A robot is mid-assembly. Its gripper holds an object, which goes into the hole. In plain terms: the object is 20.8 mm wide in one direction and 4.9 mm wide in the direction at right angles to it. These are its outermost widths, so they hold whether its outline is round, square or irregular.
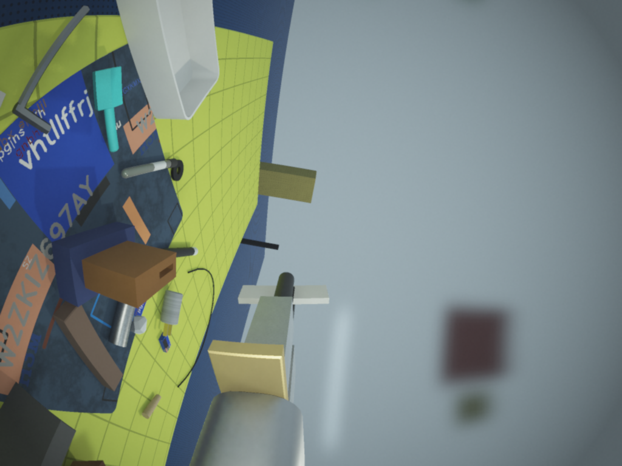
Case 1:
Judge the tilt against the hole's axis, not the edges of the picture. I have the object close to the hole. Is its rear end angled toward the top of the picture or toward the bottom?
Top
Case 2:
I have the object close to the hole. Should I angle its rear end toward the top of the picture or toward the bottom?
Bottom
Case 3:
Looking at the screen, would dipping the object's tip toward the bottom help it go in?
No
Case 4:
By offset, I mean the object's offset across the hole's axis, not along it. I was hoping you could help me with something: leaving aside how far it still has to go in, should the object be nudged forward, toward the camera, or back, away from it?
forward
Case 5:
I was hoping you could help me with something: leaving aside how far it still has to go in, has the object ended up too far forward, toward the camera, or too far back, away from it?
back
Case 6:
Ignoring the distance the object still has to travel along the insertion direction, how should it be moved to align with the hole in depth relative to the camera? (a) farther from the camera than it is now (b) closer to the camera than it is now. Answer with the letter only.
b
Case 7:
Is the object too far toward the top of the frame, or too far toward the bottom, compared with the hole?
Too far toward the bottom
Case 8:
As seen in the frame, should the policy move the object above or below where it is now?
Above
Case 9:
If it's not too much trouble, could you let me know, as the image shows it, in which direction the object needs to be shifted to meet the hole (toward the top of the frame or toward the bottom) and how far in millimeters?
Toward the top of the frame, 4 mm
